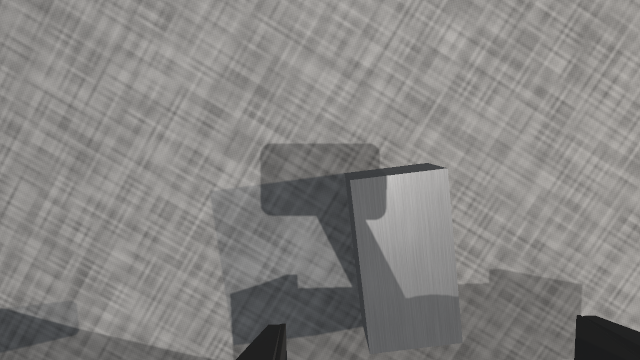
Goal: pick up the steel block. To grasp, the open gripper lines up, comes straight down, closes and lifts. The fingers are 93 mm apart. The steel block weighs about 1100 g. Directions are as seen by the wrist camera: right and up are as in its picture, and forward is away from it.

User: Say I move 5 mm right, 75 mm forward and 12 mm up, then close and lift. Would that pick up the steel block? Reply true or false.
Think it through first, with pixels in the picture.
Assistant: Open fingertips: (309, 262) and (492, 257)
Their height above the table: 23 mm
Way in: clear.
The fingers overlap it by 12 mm from their tips.
Width at the pads: 47 mm
Once gripped, the pads press on it about 5° from head-on.
Weight: about 1100 g
Center of mass: (400, 253), 2 mm horizontally from the middle of where it's gripped
The pads can hold that.
Answer: true
